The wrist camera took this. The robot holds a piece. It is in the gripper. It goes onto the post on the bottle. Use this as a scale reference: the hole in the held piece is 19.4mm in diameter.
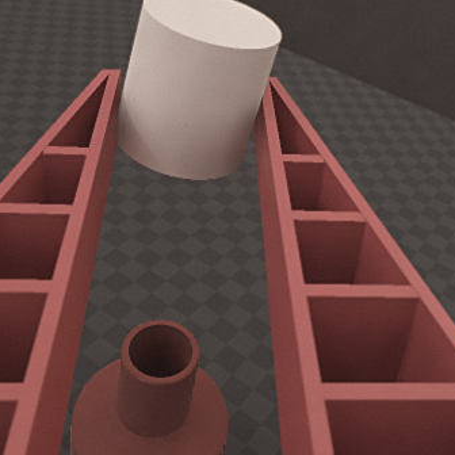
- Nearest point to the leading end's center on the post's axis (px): (191, 125)
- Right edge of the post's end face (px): (199, 353)

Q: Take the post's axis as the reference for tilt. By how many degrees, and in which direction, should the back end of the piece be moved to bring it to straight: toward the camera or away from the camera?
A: 3°, toward the camera

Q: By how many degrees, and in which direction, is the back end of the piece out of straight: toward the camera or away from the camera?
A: 3°, away from the camera

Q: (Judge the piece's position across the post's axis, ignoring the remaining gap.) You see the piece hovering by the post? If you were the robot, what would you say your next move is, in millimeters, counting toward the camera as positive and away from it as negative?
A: -6.1 mm

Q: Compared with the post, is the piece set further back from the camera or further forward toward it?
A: Further forward
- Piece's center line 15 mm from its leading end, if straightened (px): (188, 69)

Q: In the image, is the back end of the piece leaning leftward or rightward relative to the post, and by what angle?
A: Rightward, 7°

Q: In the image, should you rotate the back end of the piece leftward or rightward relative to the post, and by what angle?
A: Leftward, 7°
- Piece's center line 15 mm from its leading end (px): (199, 69)
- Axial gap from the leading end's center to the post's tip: 60.9 mm
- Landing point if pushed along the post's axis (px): (149, 372)
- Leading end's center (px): (179, 141)
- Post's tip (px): (160, 350)
